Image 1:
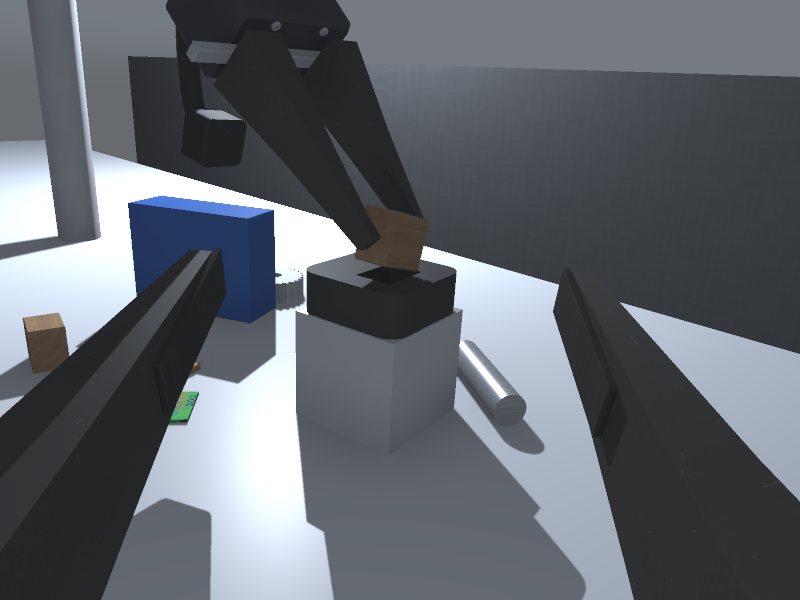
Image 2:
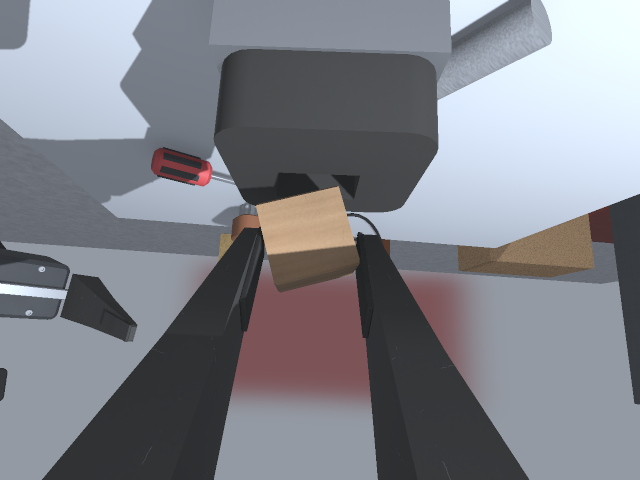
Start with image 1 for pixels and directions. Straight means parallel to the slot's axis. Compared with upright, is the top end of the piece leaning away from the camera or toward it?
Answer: away
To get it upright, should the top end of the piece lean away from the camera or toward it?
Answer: toward
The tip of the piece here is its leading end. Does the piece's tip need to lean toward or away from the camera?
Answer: It needs to lean away from the camera.
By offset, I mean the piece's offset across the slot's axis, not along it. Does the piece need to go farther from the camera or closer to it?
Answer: Farther from the camera, by 6.1 mm.
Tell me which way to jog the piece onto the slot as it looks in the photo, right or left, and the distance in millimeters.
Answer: Right, 1.8 millimeters
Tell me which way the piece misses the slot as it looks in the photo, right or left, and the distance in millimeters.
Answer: Left, 1.8 millimeters
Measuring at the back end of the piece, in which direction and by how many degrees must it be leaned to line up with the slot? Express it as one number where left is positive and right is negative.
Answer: +10°
